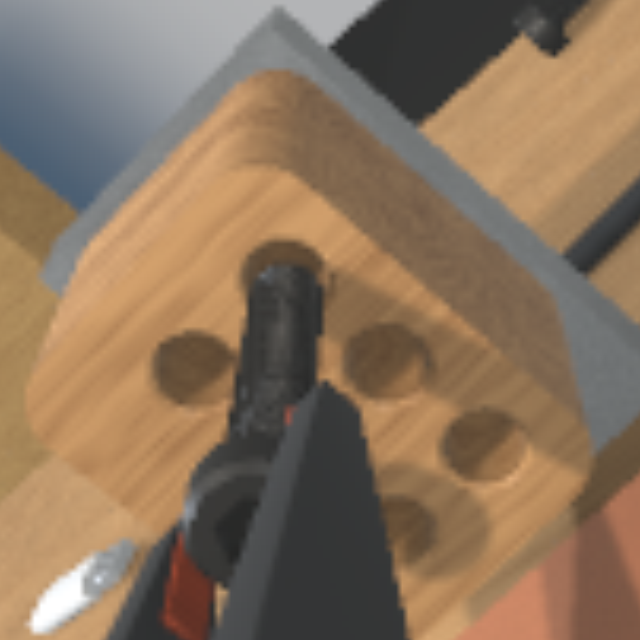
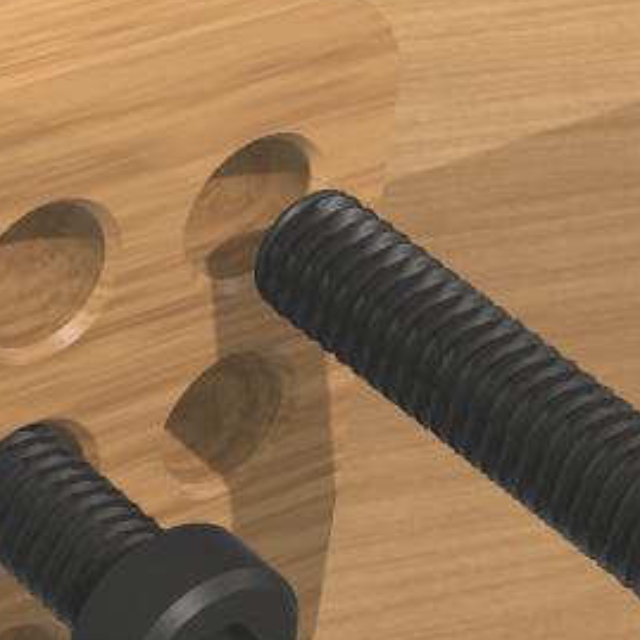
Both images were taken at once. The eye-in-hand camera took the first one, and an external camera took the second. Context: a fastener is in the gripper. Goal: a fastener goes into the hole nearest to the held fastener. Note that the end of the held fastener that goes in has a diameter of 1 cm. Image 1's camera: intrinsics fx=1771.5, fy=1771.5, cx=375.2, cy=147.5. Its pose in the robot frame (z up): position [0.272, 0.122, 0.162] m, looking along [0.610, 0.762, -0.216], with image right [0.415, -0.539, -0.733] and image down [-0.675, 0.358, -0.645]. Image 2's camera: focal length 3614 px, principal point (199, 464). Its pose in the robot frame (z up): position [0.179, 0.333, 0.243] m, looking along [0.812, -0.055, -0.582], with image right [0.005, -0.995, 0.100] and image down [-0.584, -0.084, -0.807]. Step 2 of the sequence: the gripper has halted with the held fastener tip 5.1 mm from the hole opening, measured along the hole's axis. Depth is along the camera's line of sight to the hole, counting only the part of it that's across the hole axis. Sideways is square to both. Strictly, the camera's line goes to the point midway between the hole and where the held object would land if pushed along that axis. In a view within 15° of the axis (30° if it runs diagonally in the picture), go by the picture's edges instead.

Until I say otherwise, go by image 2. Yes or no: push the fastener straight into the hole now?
Yes. It's lined up and straight, so push it straight in.
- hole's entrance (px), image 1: (286, 282)
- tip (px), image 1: (287, 294)
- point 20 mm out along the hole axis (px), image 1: (279, 345)
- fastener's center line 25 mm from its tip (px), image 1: (276, 378)
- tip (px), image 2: (305, 247)
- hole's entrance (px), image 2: (255, 214)
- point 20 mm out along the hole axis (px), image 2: (435, 352)
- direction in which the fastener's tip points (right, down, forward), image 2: [-0.60, -0.51, 0.61]
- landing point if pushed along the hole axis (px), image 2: (260, 212)
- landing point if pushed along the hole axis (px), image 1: (288, 279)
